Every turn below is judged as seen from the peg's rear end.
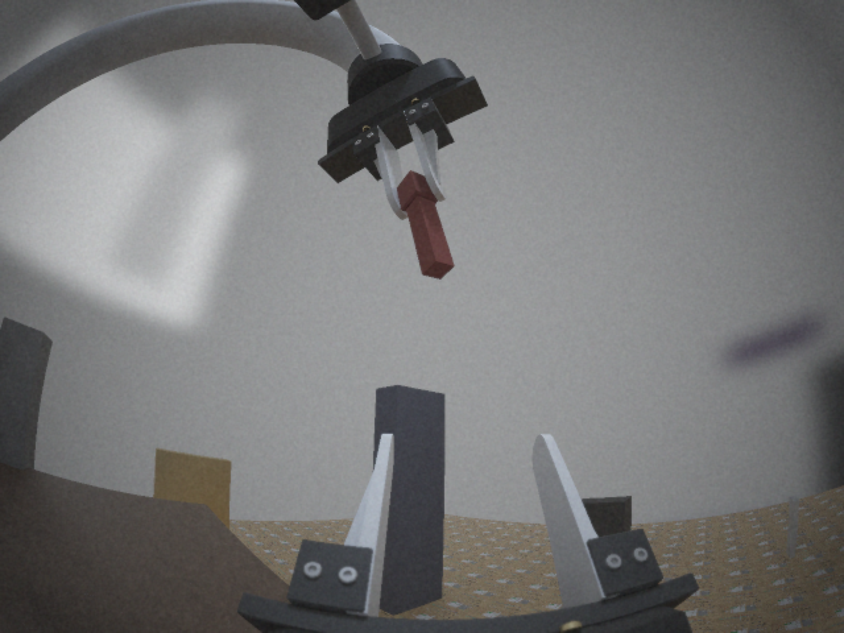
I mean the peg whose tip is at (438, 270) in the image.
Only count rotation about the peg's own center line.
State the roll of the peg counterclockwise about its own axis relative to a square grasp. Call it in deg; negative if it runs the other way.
-28
